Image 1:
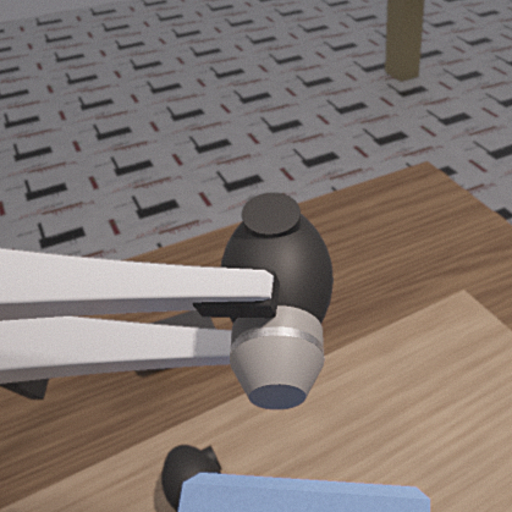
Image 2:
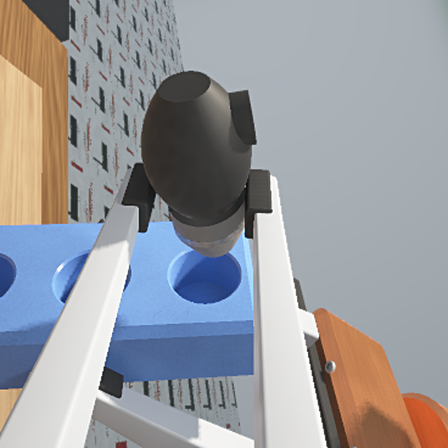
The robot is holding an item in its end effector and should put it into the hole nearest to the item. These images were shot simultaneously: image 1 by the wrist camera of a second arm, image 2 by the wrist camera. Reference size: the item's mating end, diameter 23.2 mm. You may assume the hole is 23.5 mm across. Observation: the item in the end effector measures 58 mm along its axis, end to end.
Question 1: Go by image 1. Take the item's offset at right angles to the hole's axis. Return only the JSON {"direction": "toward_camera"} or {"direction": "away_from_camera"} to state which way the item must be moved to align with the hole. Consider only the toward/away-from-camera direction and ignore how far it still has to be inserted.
{"direction": "away_from_camera"}
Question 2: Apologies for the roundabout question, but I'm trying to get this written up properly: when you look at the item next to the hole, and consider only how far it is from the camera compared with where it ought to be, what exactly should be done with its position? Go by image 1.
Move it farther from the camera
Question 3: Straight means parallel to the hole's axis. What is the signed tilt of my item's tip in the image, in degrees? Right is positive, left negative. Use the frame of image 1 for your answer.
6°
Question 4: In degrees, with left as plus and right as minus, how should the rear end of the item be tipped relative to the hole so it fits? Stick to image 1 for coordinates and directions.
-6°
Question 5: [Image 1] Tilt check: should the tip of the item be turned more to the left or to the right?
left
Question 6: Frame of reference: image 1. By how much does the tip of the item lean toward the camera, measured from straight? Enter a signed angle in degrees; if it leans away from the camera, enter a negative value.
12°
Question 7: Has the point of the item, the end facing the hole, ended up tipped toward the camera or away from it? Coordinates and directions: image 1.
Toward the camera
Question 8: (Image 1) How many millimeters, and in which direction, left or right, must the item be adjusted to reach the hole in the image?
6.8 mm, right
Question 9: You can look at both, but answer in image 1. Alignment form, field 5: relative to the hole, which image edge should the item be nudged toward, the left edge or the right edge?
Right edge
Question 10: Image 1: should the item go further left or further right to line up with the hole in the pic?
further right
